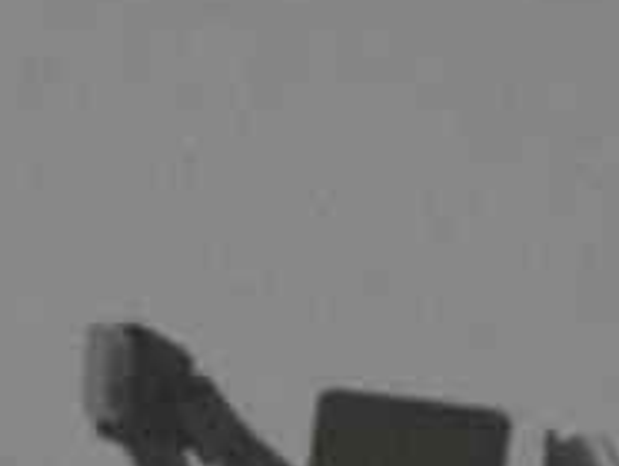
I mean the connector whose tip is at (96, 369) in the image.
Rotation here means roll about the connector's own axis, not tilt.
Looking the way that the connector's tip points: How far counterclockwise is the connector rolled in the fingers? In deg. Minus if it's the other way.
-9

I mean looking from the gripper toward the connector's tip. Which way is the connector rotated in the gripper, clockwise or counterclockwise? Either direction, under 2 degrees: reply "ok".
Clockwise

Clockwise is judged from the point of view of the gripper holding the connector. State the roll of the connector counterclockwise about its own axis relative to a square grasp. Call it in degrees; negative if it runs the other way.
-9

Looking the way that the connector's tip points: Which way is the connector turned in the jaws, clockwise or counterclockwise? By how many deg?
9 degrees clockwise
